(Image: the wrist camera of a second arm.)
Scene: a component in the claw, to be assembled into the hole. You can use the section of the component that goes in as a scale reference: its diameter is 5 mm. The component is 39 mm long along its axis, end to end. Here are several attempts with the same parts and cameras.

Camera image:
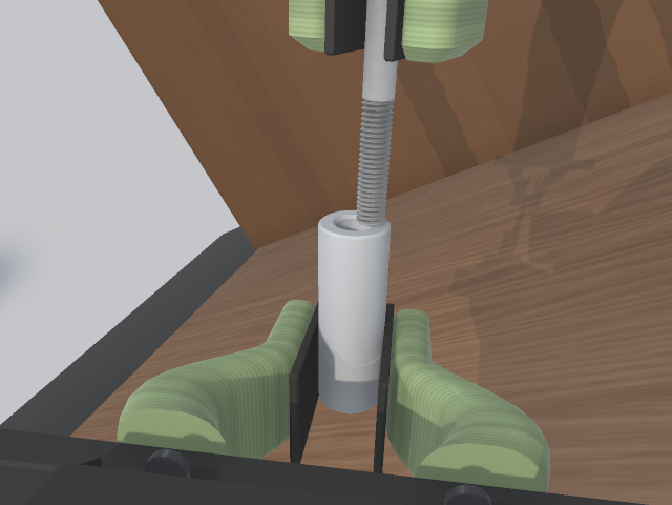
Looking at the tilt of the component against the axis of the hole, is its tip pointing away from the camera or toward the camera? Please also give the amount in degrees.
away, 2°
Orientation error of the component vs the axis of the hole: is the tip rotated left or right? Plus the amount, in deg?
left, 1°

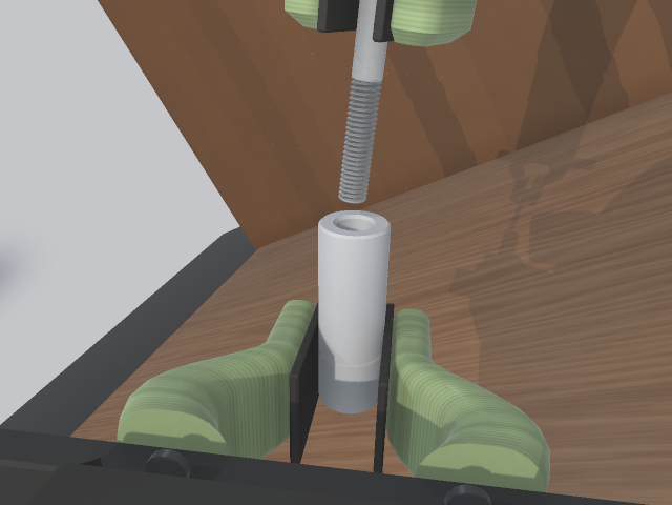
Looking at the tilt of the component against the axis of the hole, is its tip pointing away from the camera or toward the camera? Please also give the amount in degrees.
away, 3°
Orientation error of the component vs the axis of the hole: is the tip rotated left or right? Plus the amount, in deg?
left, 5°
